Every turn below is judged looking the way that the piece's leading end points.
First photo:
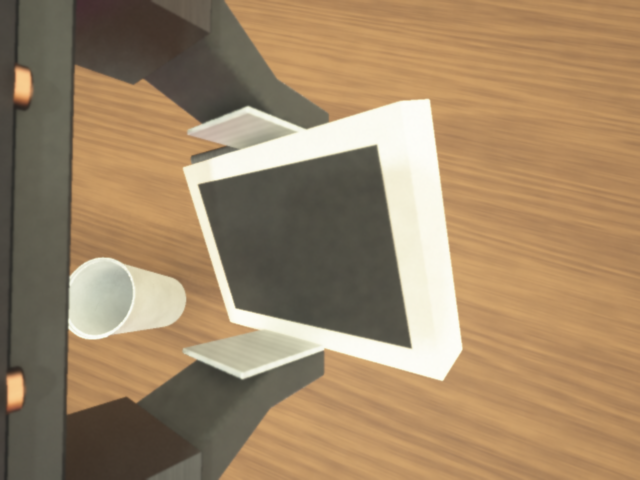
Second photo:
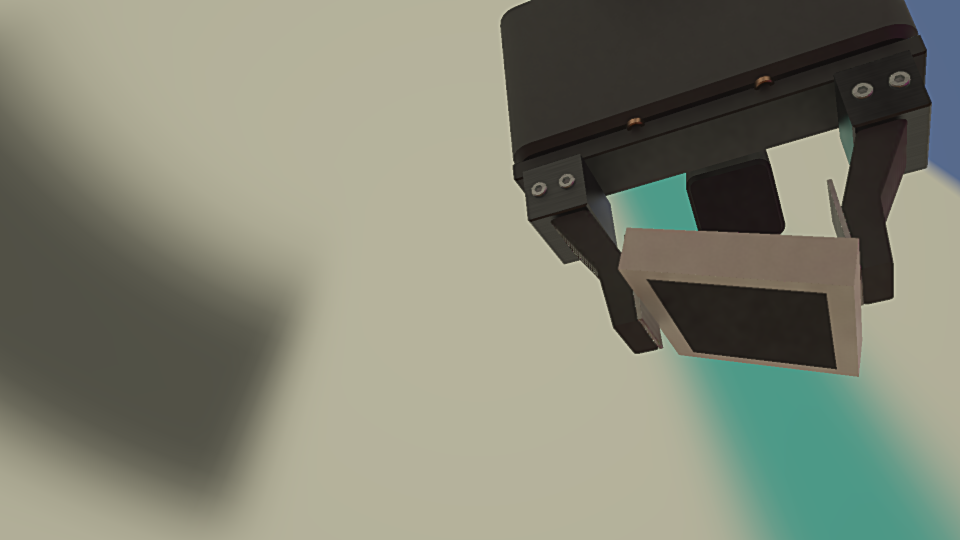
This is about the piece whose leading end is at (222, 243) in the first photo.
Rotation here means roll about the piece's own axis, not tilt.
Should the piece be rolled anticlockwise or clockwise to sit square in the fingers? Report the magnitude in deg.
20° clockwise
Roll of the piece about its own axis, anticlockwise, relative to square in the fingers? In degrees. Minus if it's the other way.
20
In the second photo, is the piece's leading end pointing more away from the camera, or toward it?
toward
